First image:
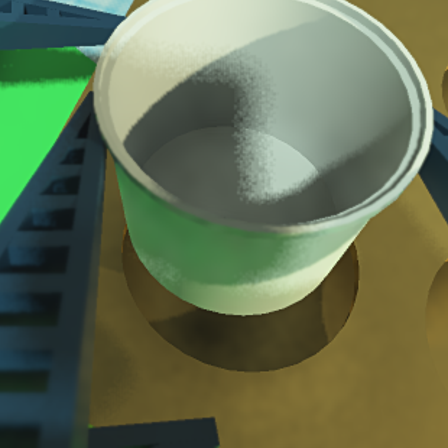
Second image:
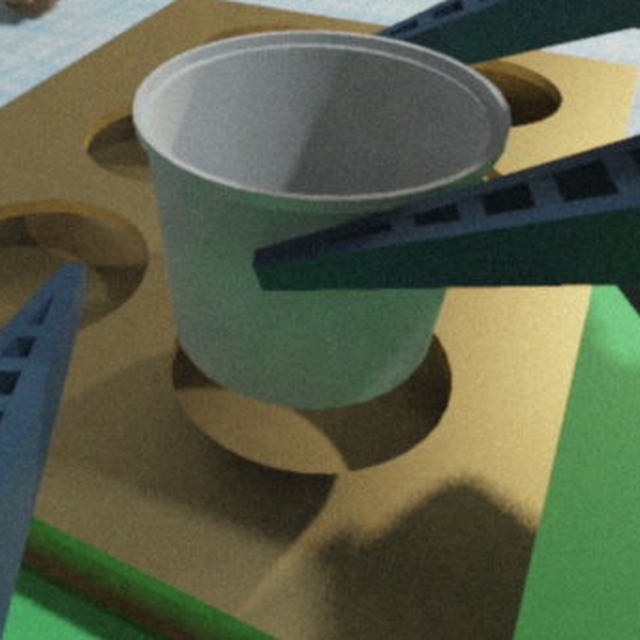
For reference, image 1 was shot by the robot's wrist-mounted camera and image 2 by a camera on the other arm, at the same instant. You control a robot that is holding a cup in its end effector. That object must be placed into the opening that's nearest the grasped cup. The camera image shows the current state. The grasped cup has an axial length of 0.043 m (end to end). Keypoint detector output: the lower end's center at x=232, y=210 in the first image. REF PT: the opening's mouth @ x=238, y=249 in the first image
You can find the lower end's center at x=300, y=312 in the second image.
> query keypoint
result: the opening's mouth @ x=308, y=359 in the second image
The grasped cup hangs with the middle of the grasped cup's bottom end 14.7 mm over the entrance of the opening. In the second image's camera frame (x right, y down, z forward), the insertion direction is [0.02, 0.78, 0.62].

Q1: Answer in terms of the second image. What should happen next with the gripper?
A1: It's lined up and straight, so guide it straight in.
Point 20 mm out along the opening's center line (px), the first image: x=249, y=207
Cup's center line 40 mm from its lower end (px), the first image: x=255, y=95
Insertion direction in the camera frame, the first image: [0.02, 0.64, 0.77]
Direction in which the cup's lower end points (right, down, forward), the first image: [0.02, 0.64, 0.77]
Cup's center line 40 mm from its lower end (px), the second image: x=316, y=118
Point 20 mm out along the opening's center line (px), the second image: x=315, y=281
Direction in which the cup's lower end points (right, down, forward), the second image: [0.02, 0.78, 0.62]
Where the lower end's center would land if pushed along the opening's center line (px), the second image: x=296, y=368
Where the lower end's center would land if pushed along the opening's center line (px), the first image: x=225, y=240
